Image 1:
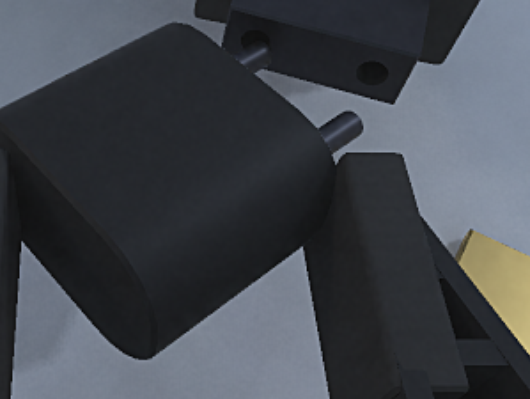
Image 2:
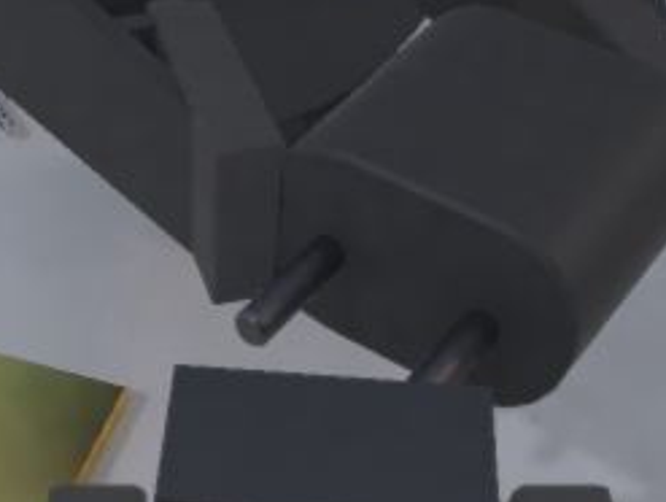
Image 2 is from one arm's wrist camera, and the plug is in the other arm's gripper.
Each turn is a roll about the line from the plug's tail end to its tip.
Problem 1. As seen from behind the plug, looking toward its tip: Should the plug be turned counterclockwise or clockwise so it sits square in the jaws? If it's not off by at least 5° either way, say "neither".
neither
